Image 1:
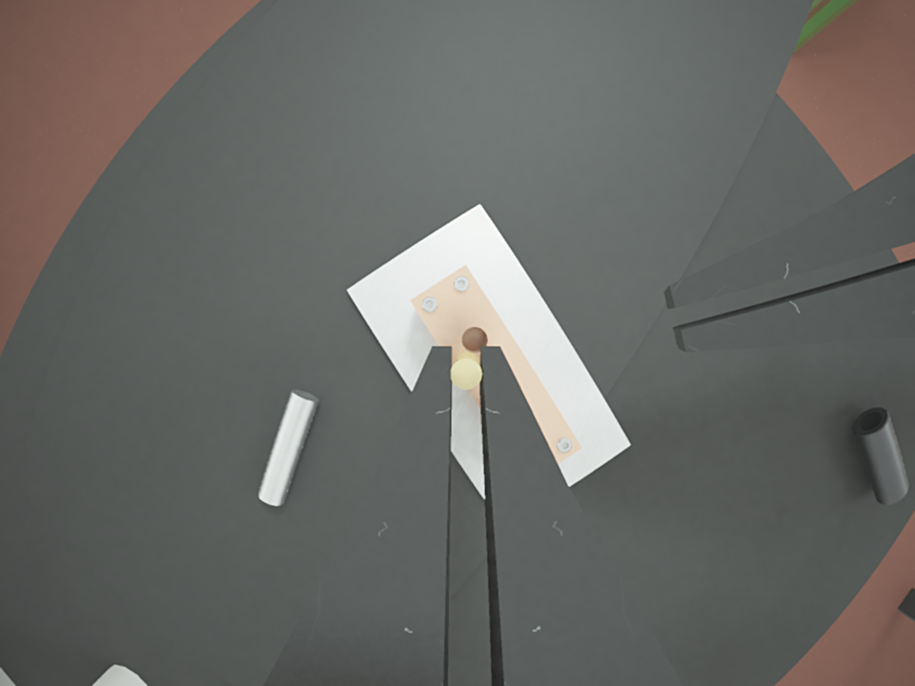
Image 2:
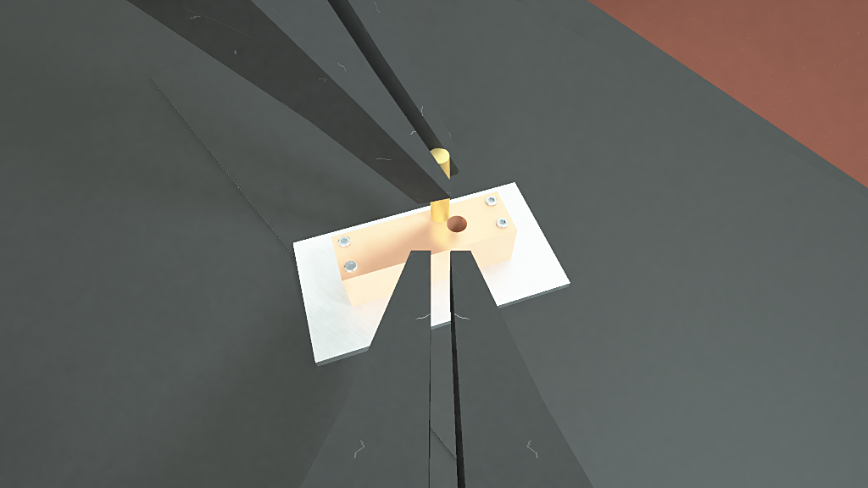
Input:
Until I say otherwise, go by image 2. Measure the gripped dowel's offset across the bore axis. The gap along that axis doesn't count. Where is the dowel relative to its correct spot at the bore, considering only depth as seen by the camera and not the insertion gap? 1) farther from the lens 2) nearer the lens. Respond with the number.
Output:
1
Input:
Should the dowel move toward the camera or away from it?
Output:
toward
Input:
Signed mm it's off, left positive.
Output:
8.0 mm
